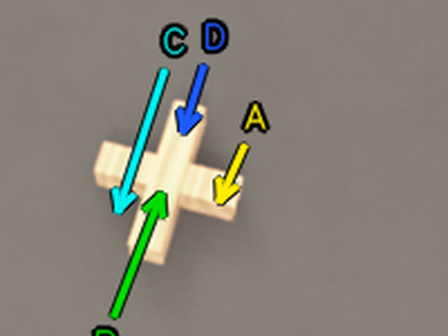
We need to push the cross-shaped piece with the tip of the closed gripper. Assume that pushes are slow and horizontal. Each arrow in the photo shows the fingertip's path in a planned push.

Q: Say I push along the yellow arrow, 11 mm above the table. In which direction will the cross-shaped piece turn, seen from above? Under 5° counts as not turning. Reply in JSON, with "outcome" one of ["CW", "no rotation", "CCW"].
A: {"outcome": "CW"}
